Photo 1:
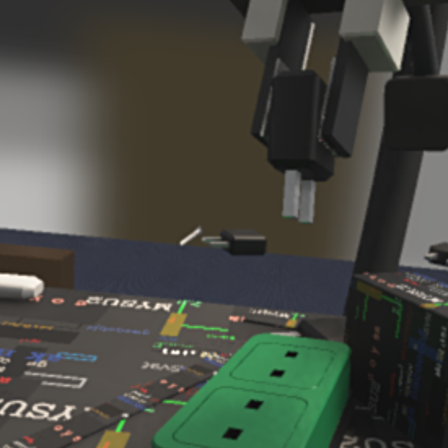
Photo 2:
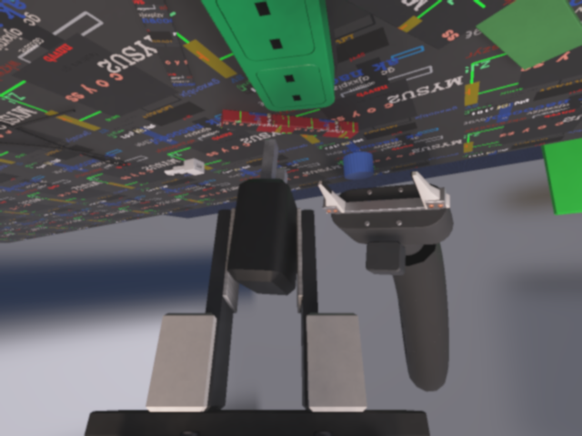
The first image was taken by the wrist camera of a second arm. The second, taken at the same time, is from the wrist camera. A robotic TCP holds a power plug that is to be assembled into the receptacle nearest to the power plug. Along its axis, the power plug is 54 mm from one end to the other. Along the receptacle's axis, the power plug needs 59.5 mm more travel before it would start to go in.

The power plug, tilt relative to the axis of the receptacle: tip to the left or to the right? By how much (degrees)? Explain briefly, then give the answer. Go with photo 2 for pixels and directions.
Tip at x=277, y=158
50 mm back along its center line: x=265, y=278
If it were straight, that would be at x=275, y=280
The difference has a component of 10.4 px to the left
At about 2.65 px/mm, that's 10.4 / 2.65 = 3.9 mm
Its back end leans asin(3.9 / 50) = 4° that way, so its tip points to the right
Answer: right, 4°
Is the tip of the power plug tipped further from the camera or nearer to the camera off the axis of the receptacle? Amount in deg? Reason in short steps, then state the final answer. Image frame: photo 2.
If it were straight, the power plug would be seen about 72° from end-on
It's seen about 59° from end-on
Its back end leans 72 - 59 = 13° nearer to the camera, so its tip points further from the camera
Answer: further, 13°
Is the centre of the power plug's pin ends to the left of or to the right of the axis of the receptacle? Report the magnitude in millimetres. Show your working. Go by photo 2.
Tip at x=277, y=158, receptacle at x=270, y=27
Gap along the axis ≈ 59.5 mm
Pushed straight in, it lands at x=279, y=28
Its miss has a component of 9.8 px to the right
Scale that way ≈ 2.28 px/mm
Offset = 9.8 / 2.28 = 4.3 mm
Answer: right, 4.3 mm
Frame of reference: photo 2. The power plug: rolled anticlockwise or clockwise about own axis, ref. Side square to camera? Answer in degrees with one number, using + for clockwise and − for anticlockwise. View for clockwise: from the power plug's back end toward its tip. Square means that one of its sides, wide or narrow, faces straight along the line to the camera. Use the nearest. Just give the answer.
-14
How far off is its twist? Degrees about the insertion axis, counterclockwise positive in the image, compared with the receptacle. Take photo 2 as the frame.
-3
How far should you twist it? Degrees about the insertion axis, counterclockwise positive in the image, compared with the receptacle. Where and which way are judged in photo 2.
+3
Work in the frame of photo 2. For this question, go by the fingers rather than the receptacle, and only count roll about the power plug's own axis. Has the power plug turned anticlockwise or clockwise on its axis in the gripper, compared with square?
anticlockwise
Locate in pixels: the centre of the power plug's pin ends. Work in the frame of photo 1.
x=298, y=220
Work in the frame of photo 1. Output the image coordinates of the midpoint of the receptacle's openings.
x=284, y=363
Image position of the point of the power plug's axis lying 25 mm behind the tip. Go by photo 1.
x=302, y=156
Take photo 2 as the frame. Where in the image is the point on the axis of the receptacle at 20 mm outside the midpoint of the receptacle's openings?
x=269, y=70
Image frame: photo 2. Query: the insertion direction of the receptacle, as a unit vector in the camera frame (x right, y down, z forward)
[0.01, -0.99, 0.14]
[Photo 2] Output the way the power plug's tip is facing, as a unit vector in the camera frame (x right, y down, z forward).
[0.08, -0.93, 0.35]
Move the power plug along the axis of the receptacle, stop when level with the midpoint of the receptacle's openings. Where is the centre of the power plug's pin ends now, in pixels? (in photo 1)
x=294, y=365
